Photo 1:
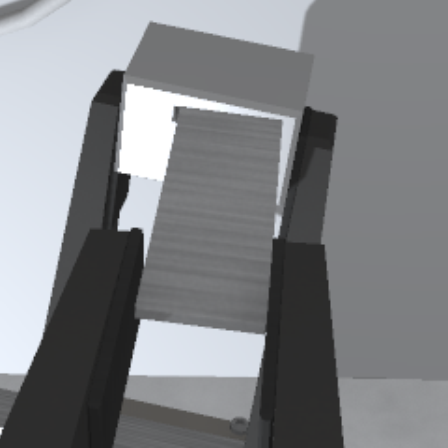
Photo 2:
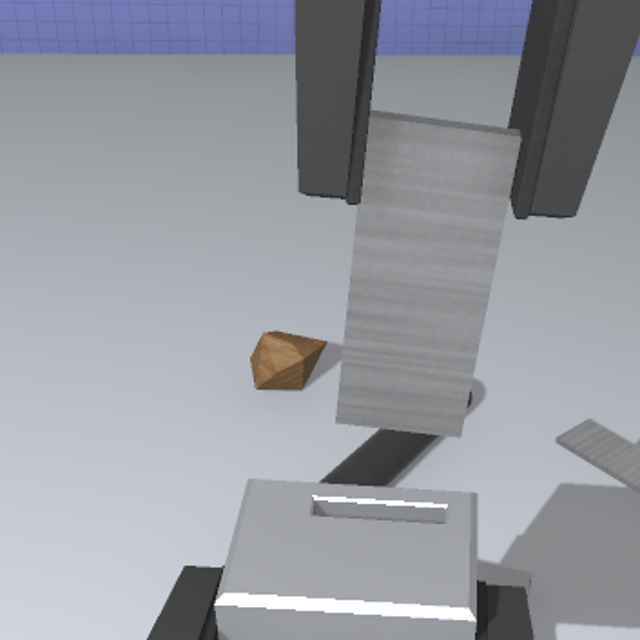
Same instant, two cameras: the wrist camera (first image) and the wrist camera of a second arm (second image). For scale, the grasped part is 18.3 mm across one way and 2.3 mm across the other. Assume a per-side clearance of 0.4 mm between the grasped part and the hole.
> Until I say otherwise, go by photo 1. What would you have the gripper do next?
Tilt the grasped part's tail end 5.1° left, pivoting on its tip. Move the grasped part 0.9 mm left and 8.5 mm away from the camera. Then guide it straight in.

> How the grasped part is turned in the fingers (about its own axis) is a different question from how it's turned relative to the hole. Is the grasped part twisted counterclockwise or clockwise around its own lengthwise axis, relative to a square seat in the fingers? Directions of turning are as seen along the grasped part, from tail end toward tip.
Clockwise
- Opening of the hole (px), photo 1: x=223, y=124
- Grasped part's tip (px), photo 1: x=231, y=117
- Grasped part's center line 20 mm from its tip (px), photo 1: x=220, y=189
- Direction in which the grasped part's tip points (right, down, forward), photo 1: [0.04, -0.49, 0.87]
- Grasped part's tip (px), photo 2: x=398, y=426
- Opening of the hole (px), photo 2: x=379, y=510
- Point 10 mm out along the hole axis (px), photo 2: x=380, y=459
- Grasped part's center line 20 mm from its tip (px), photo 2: x=415, y=315
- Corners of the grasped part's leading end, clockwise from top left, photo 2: x=336, y=413, x=460, y=428, x=460, y=438, x=335, y=424
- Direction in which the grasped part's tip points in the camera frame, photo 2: [-0.13, 0.79, 0.59]
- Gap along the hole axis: 8.9 mm
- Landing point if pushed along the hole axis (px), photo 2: x=397, y=470
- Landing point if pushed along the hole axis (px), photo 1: x=239, y=90

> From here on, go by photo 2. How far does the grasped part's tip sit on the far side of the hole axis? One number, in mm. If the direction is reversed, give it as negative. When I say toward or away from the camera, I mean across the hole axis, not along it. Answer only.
8.2

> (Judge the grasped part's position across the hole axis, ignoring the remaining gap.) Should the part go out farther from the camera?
No
